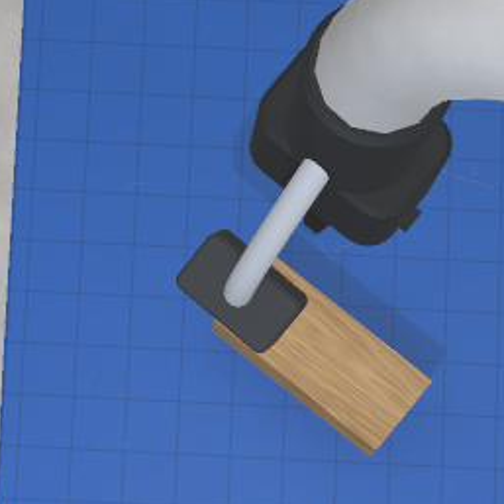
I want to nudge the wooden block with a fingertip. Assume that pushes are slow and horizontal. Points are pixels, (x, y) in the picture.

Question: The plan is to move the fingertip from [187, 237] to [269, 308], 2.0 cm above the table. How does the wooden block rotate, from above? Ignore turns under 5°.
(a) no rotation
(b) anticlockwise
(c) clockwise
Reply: a
